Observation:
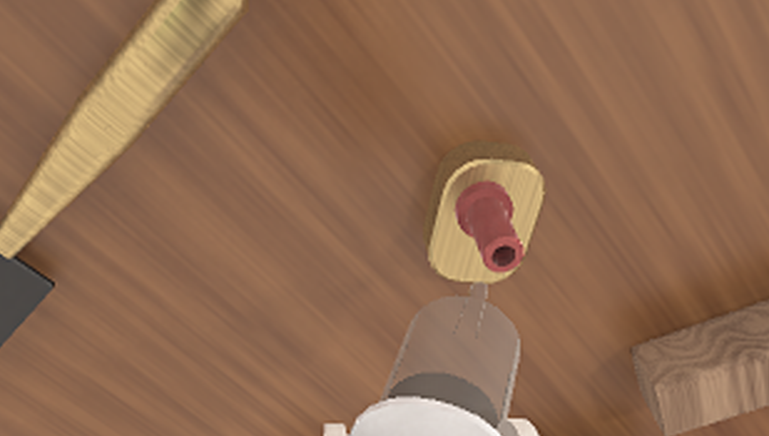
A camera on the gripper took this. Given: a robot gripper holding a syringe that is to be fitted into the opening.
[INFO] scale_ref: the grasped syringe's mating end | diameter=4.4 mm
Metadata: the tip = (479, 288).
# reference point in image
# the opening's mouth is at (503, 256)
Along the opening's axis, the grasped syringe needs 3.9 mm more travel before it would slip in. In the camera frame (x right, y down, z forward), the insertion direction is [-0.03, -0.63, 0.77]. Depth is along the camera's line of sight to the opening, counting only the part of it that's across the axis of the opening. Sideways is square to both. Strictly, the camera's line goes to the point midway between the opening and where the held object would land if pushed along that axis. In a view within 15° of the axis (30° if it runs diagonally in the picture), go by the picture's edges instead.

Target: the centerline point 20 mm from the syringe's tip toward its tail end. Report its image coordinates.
(463, 343)
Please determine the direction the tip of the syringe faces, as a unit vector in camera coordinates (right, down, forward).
[0.31, -0.60, 0.74]
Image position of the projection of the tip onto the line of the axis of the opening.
(508, 266)
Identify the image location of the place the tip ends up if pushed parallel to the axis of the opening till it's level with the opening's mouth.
(475, 278)
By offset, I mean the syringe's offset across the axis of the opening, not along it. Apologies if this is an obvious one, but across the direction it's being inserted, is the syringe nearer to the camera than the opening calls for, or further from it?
further
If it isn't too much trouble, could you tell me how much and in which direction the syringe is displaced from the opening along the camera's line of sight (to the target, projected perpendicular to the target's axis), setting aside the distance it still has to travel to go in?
2.4 mm away from the camera
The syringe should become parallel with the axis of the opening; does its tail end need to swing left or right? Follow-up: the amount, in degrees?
18° right
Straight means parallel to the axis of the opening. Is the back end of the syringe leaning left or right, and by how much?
Left, 18°
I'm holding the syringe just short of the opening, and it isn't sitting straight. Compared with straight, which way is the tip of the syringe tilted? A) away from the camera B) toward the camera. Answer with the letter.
A
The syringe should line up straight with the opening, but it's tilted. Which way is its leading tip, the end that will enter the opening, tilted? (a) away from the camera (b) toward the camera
a
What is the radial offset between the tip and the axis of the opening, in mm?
7.3
